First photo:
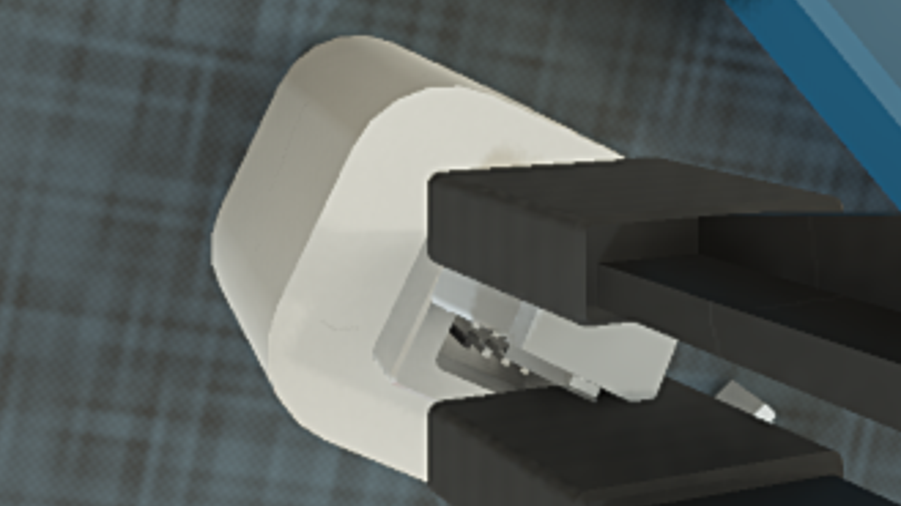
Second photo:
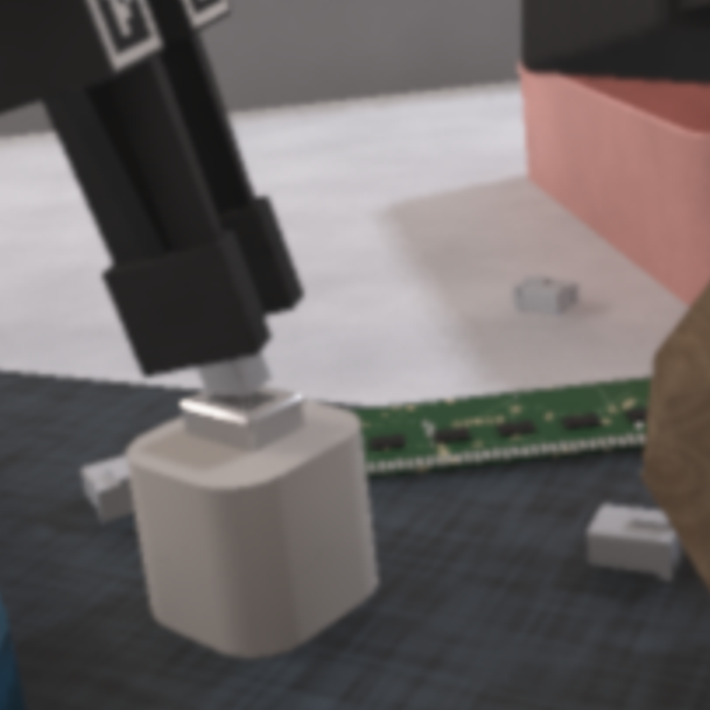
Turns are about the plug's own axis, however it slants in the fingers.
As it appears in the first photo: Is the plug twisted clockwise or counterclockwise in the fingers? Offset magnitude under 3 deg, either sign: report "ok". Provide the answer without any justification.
Clockwise
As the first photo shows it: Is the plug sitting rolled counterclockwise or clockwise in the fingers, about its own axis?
Clockwise
